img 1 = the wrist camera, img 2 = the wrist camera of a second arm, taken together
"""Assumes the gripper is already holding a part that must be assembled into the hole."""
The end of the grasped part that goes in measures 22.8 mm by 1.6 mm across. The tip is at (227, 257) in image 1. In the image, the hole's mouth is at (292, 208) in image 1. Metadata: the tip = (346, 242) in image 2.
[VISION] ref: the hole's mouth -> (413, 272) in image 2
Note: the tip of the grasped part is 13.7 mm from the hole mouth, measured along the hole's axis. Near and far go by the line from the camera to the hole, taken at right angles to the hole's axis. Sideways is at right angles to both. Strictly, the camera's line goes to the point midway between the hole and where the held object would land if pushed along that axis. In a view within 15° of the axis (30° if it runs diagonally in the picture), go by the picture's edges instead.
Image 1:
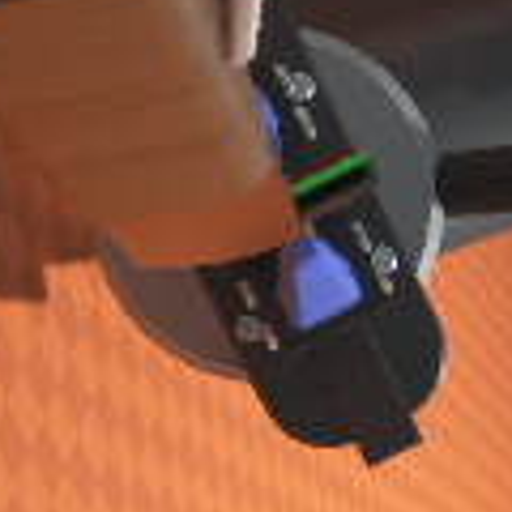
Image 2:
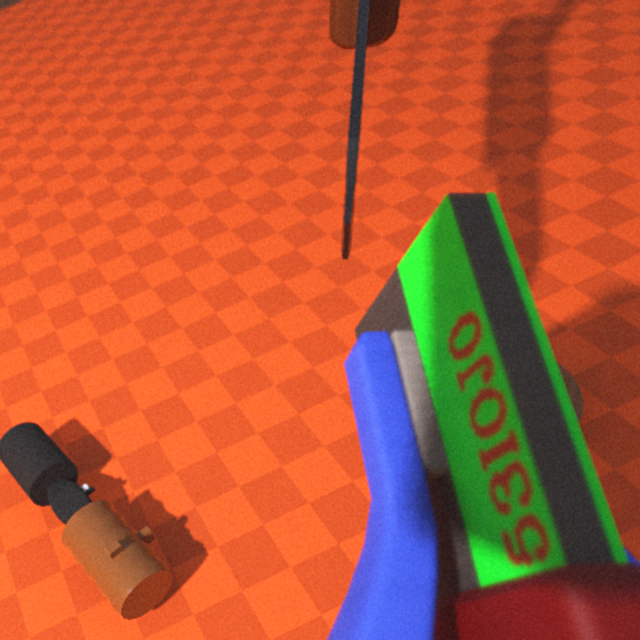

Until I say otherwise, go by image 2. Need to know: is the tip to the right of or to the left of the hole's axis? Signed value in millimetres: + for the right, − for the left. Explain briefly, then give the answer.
Tip at (346, 242), hole at (413, 272)
Gap along the axis ≈ 13.7 mm
Pushed straight in, it lands at (364, 323)
Its miss has a component of 59.8 px to the left
Scale that way ≈ 8.69 px/mm
Offset = 59.8 / 8.69 = 6.9 mm
Final answer: -6.9
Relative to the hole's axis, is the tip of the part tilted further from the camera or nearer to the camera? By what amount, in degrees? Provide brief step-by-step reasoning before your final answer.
Tip at (346, 242)
50 mm back along its center line: (362, 24)
If it were straight, that would be at (296, 16)
The difference has a component of 30.6 px further from the camera
At about 4.92 px/mm, that's 30.6 / 4.92 = 6.2 mm
Its tail end leans asin(6.2 / 50) = 7° that way, so its tip points nearer to the camera
Final answer: Nearer, 7°
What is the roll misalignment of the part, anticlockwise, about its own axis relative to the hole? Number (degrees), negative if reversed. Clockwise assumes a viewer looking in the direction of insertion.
-16
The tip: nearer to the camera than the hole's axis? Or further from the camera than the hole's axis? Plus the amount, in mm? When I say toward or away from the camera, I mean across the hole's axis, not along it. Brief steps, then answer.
Tip at (346, 242), hole at (413, 272)
Gap along the axis ≈ 13.7 mm
Pushed straight in, it lands at (364, 323)
Its miss has a component of 36.7 px further from the camera
Scale that way ≈ 3.98 px/mm
Offset = 36.7 / 3.98 = 9.2 mm
Final answer: Further, 9.2 mm
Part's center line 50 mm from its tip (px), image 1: (175, 177)
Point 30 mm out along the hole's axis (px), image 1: (300, 209)
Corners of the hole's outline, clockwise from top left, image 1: (214, 238), (362, 162), (370, 178), (222, 253)
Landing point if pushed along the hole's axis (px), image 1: (226, 254)
